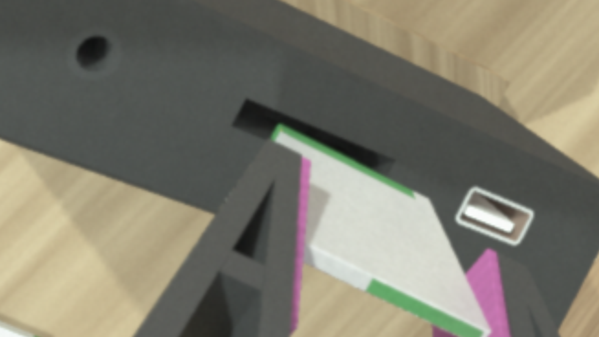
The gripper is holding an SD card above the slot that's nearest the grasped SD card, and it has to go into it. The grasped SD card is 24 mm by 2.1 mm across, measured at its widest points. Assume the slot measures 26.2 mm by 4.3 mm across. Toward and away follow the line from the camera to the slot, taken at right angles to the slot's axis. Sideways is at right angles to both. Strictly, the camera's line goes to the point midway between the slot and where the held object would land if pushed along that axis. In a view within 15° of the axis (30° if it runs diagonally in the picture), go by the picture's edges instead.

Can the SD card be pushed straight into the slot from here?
No. Tilt the SD card's tail end 11 deg to the right and 12 deg away from the viewer, pivoting on its leading end. Shift the SD card 1.2 mm to the left and 4.5 mm toward the viewer. Then guide it straight in.
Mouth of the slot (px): [316, 143]
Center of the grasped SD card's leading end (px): [350, 167]
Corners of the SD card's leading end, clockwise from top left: [279, 123], [428, 198], [420, 211], [271, 136]
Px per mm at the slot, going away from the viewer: 6.1
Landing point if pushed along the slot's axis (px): [341, 157]
